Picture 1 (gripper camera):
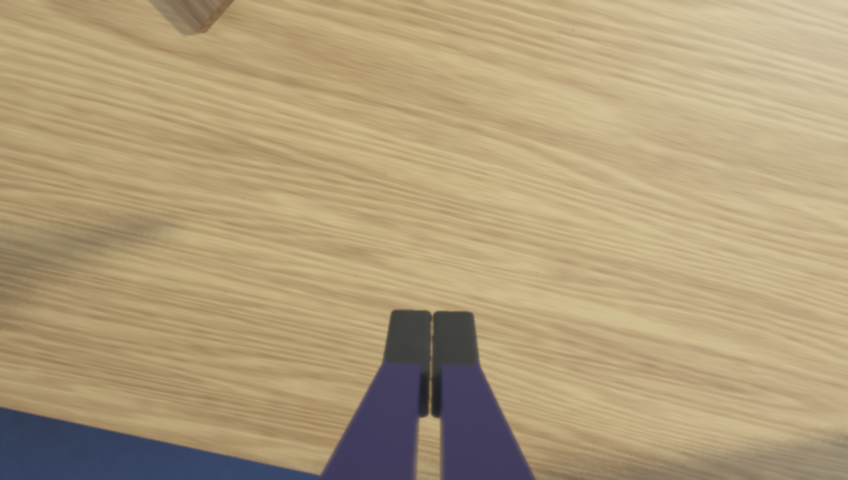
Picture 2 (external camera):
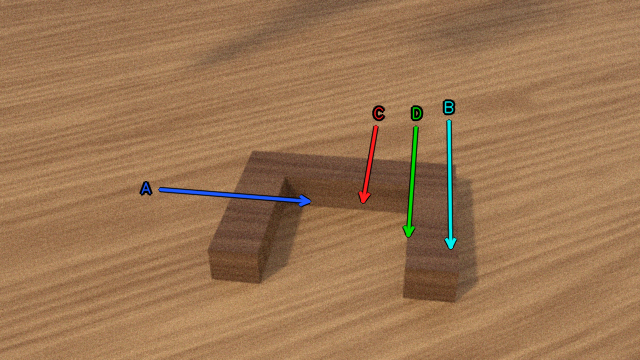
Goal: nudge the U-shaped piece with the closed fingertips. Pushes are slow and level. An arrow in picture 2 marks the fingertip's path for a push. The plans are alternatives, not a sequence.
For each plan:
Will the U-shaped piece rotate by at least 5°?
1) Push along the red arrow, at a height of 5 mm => Yes.
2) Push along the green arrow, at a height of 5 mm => Yes.
